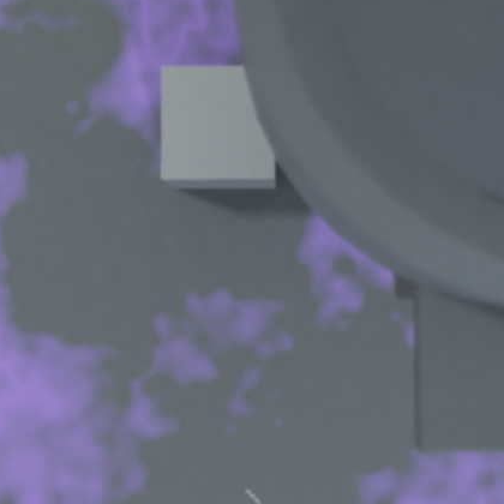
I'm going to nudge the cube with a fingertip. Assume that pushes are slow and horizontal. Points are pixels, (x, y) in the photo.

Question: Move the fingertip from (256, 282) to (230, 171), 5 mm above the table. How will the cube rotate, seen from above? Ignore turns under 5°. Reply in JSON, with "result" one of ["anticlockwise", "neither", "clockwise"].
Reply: {"result": "neither"}
